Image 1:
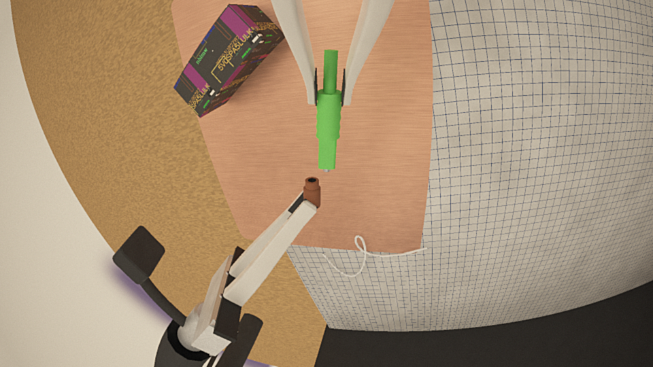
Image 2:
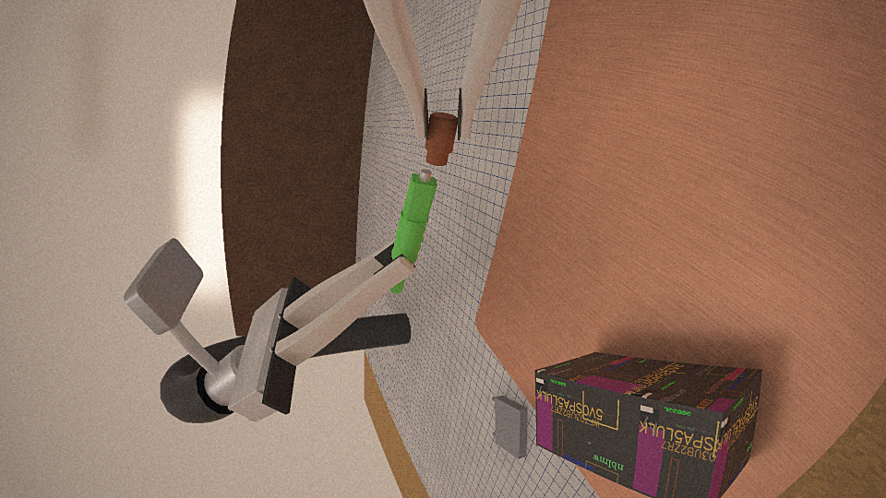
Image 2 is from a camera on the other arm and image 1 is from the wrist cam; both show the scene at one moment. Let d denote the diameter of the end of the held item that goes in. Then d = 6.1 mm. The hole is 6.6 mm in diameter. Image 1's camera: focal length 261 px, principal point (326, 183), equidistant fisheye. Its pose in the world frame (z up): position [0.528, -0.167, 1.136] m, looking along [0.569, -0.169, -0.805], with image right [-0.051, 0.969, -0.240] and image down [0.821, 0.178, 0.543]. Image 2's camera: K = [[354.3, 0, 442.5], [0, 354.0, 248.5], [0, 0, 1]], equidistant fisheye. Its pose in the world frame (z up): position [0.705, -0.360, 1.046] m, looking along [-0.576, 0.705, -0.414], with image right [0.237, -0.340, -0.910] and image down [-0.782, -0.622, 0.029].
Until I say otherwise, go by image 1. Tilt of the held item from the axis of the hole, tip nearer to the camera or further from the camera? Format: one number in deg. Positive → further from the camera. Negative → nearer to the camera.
5.6
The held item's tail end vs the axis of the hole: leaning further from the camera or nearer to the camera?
nearer
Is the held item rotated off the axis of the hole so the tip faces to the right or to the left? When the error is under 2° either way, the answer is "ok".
ok
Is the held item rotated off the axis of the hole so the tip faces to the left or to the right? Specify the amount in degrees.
0.3° left
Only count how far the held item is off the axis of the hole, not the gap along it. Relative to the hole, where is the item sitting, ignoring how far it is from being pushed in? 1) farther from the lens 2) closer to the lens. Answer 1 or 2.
2
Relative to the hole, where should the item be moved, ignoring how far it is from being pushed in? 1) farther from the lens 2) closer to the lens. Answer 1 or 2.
1
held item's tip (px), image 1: (326, 169)
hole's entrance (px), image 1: (312, 180)
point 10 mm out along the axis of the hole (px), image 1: (311, 168)
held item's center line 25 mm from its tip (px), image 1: (327, 139)
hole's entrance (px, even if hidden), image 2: (436, 161)
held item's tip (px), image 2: (426, 171)
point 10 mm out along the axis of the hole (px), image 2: (433, 179)
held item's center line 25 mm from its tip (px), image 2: (416, 211)
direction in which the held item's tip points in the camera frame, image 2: [0.26, -0.79, -0.55]
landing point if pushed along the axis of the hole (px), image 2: (429, 153)
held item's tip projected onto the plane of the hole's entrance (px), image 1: (326, 182)
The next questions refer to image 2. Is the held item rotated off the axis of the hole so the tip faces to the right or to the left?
right
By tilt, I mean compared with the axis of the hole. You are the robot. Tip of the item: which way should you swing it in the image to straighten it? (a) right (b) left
b
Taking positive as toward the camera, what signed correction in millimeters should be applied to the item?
+10 mm
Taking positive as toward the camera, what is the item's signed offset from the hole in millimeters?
-10 mm
